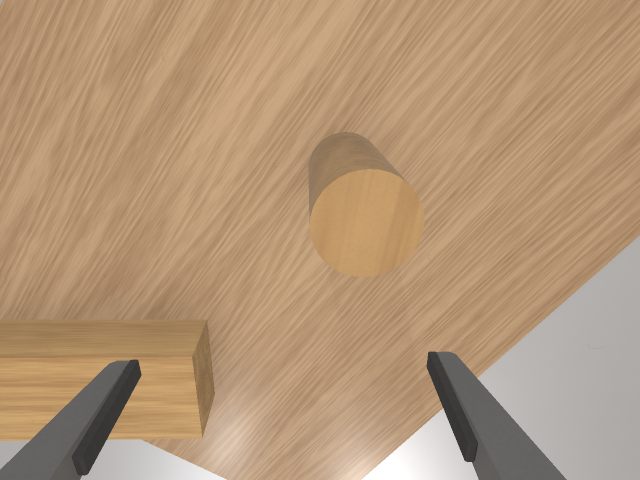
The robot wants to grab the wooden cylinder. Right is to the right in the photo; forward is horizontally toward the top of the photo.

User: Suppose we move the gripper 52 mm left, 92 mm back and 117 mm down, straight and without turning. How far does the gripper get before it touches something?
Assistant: About 112 mm
